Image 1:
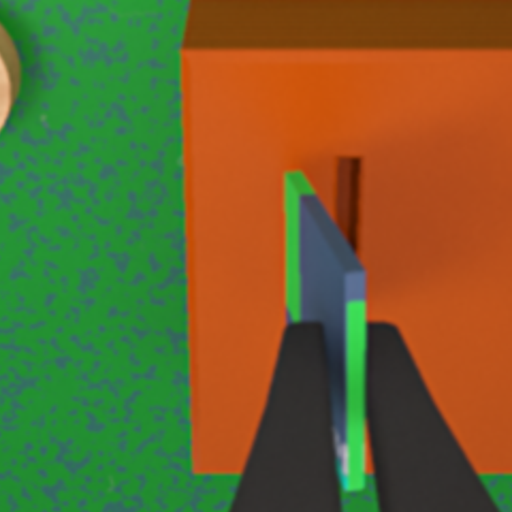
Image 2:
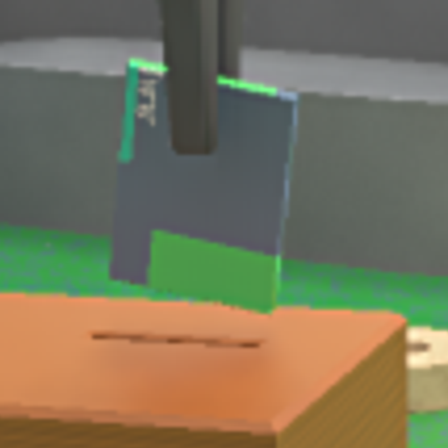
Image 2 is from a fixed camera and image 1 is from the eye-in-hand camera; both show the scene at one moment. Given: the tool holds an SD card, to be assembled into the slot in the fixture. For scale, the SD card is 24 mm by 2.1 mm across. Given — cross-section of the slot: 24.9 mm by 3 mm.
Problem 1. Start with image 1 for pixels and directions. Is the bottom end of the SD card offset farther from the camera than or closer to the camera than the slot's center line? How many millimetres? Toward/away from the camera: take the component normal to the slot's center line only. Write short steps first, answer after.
Image 1: leading end at [293, 258], slot at [346, 241]
Image 2: leading end at [191, 294], slot at [173, 338]
Let g be the gap along the axis, d the offset away from image 1's camera, and s the offset to the right in image 1
s ≈ -7.3 mm
In image 1 it looks 1.2 mm out along the axis: 0.54 g + 0.84 d + 0.04 s = 1.2
In image 2 it looks 6.0 mm out along the axis: 0.97 g + 0.06 d - 0.24 s = 6.0
Solving: g = 4.4 mm, d = -1.1 mm
=> 1.1 mm closer

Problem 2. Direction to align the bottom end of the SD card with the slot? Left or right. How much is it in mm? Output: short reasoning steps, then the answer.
Leading end at [293, 258], slot at [346, 241]
Gap along the axis ≈ 4.5 mm
Pushed straight in, it lands at [292, 239]
Its miss has a component of 53.8 px left
Scale that way ≈ 7.42 px/mm
Offset = 53.8 / 7.42 = 7.3 mm
=> 7.3 mm right

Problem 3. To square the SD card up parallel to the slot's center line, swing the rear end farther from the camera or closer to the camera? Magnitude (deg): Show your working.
Leading end at [293, 258]
30 mm back along its center line: [350, 374]
If it were straight, that would be at [303, 421]
The difference has a component of 36.4 px closer to the camera
At about 7.82 px/mm, that's 36.4 / 7.82 = 4.7 mm
Its rear end leans asin(4.7 / 30) = 9° that way, so its leading end points farther from the camera
=> 9° farther

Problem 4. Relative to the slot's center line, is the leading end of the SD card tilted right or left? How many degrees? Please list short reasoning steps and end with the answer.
Leading end at [293, 258]
30 mm back along its center line: [350, 374]
If it were straight, that would be at [303, 421]
The difference has a component of 52.3 px right
At about 9.72 px/mm, that's 52.3 / 9.72 = 5.4 mm
Its rear end leans asin(5.4 / 30) = 10° that way, so its leading end points left
=> 10° left

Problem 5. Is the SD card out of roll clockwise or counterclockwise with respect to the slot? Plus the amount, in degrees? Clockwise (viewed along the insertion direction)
0°
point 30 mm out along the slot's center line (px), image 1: [369, 393]
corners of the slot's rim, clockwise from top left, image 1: [338, 159], [361, 159], [354, 318], [332, 318]
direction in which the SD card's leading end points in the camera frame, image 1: [-0.16, -0.19, 0.97]
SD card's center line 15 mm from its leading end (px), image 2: [201, 195]
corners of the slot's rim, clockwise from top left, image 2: [85, 336], [92, 331], [262, 340], [255, 346]
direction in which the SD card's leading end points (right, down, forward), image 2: [-0.06, 0.83, 0.55]
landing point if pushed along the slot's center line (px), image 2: [192, 326]

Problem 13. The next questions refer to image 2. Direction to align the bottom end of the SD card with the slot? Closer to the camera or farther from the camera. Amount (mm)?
6.8 mm closer

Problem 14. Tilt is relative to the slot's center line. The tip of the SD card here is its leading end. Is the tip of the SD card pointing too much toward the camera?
No

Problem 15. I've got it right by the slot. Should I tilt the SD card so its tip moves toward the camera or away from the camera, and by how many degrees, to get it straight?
Tip toward the camera, 12°

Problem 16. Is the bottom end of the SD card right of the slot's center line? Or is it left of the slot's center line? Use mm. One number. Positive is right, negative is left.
2.7

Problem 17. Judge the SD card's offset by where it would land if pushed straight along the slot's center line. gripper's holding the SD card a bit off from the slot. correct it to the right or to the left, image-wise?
to the left
